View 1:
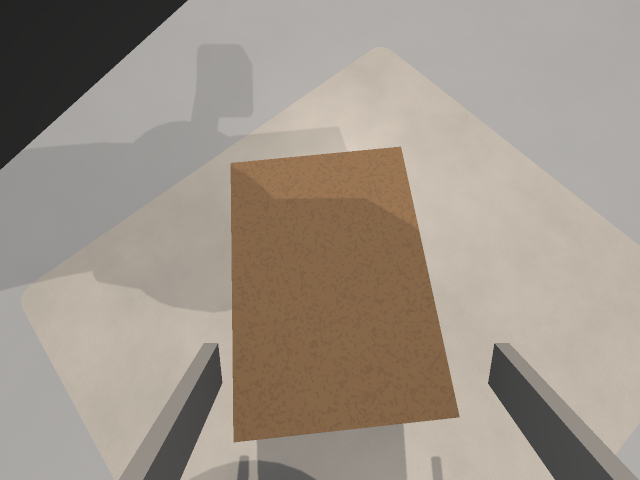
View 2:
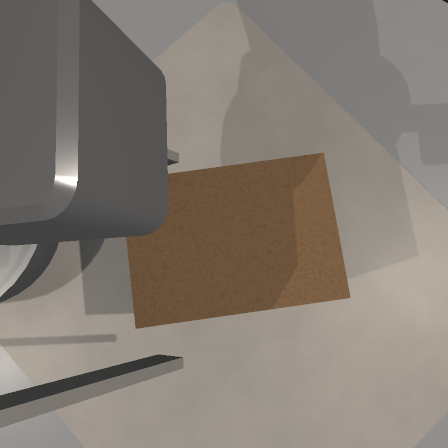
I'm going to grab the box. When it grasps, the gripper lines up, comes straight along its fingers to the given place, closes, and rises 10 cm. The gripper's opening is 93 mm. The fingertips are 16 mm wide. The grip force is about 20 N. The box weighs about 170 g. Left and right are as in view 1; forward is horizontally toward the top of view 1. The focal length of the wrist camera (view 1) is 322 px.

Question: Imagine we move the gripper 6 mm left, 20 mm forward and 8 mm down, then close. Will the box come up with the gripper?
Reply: Yes
